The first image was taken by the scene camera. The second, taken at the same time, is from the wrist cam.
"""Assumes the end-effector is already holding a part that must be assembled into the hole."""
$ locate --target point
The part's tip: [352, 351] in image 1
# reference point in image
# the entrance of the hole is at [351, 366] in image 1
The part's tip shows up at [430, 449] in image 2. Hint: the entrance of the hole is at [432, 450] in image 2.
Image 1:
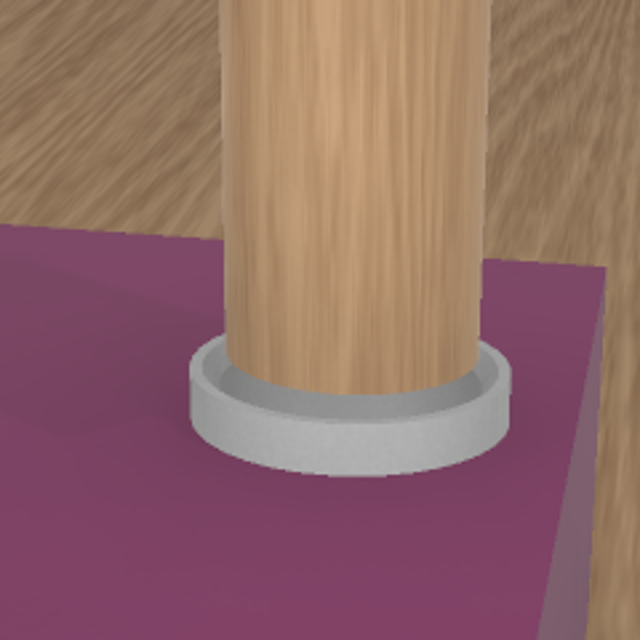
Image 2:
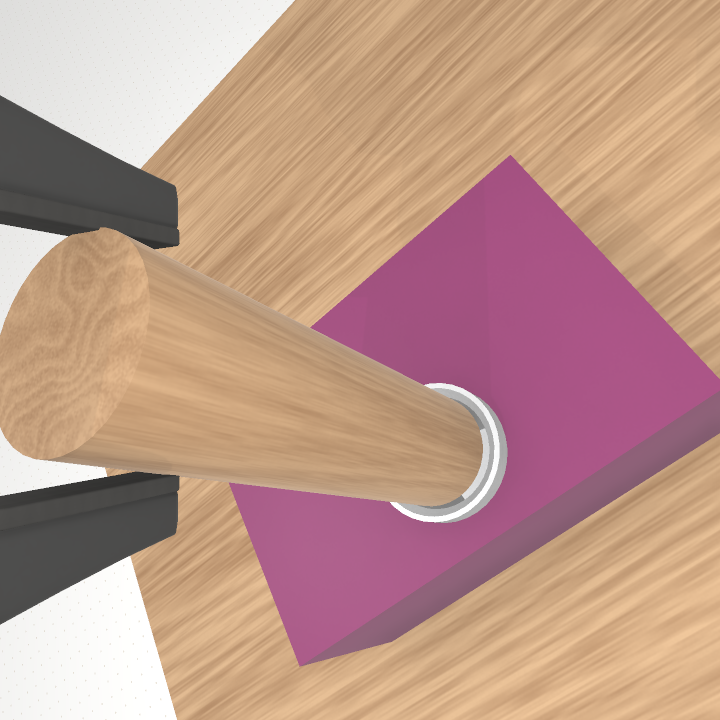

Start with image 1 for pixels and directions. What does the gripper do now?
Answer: It's lined up and straight, so slide it straight in.
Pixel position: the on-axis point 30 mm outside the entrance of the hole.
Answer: [352, 107]
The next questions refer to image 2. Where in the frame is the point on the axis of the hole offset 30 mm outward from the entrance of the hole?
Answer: [377, 434]
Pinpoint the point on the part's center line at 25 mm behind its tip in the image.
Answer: [385, 436]
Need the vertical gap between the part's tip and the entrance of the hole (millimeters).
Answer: 1.8
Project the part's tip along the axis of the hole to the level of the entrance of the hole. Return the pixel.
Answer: [433, 450]
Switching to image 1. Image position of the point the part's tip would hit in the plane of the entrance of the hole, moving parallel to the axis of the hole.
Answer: [352, 366]
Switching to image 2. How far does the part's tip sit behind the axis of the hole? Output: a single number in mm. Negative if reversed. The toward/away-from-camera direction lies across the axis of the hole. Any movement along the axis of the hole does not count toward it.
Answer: -0.2
